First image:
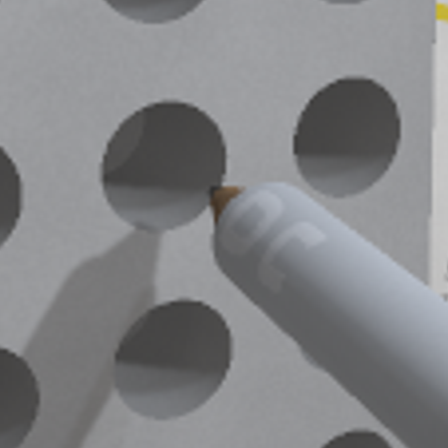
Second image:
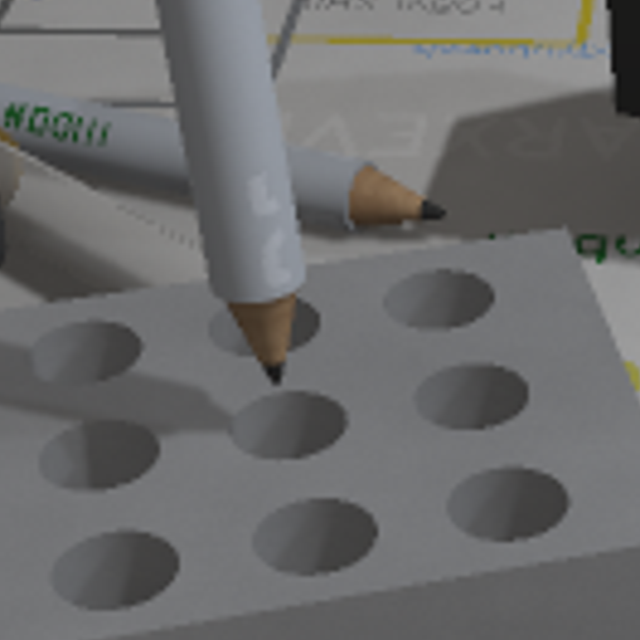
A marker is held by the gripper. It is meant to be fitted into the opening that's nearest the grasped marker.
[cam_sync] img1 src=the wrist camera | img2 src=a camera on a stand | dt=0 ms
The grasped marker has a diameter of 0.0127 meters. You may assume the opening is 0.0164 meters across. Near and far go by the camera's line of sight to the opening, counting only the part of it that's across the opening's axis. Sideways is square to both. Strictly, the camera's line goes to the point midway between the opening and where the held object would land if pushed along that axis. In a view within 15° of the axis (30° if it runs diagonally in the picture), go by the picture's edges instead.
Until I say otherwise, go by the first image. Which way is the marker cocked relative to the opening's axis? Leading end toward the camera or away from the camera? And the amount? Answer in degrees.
away, 3 degrees
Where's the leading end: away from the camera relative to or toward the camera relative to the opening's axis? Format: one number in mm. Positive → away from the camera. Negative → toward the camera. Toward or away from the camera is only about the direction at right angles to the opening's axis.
2
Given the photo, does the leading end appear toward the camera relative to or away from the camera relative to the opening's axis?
away
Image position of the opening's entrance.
(165, 167)
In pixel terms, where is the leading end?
(213, 191)
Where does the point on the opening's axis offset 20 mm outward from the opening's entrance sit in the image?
(245, 214)
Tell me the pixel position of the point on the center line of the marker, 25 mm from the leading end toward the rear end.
(302, 266)
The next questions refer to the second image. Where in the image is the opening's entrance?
(288, 425)
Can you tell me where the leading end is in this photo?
(276, 382)
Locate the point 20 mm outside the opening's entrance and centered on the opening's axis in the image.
(271, 303)
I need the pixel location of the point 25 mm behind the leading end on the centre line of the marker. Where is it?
(246, 216)
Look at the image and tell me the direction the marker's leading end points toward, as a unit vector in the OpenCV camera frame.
[0.04, 0.83, 0.55]
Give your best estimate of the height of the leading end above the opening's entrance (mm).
9 mm
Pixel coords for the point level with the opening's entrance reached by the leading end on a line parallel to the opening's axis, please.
(283, 434)
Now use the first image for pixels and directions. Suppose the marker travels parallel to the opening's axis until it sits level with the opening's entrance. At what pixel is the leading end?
(180, 172)
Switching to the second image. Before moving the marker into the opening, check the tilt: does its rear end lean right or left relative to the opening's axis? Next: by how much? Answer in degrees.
left, 2 degrees
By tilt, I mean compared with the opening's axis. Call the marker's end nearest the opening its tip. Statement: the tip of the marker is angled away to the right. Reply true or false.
true
